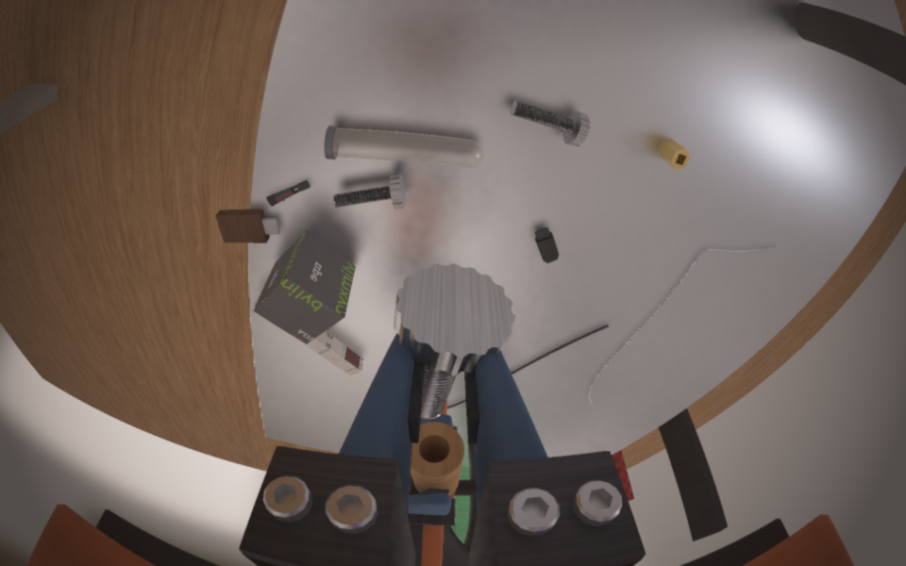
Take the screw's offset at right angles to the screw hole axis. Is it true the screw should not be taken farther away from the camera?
Yes
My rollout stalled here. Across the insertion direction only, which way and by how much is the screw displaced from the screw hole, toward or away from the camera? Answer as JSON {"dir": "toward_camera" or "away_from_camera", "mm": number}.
{"dir": "away_from_camera", "mm": 8.1}
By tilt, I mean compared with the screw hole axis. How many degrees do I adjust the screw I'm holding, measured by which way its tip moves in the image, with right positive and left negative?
9°
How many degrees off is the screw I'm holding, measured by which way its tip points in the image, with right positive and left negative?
-9°
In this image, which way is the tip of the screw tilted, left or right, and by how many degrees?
Left, 9 degrees
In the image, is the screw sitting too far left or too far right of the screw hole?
Left
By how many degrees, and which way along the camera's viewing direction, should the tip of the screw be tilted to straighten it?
2° toward the camera
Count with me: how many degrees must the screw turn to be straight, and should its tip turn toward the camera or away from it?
2 degrees, toward the camera.
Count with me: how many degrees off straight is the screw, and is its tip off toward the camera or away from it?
2 degrees, away from the camera.
